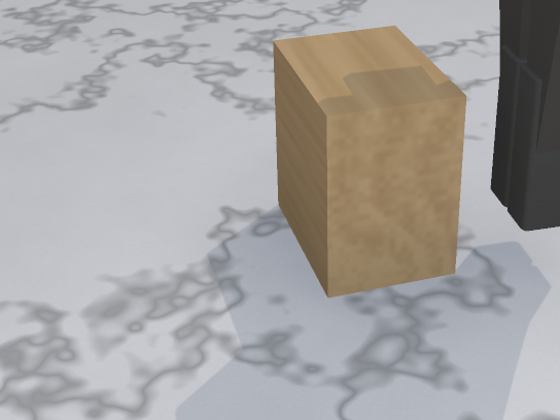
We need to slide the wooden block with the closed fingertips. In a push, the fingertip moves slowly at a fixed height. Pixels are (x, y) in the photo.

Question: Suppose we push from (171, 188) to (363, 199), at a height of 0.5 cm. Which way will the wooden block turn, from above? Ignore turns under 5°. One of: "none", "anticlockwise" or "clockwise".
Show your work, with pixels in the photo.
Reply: In the photo, it goes mostly right.
The center of mass is at (363, 155). Projected to the push's height, it's at (362, 223).
The push's line passes above the center of mass.
Pushing right, above the center of mass, turns it clockwise.
Answer: clockwise
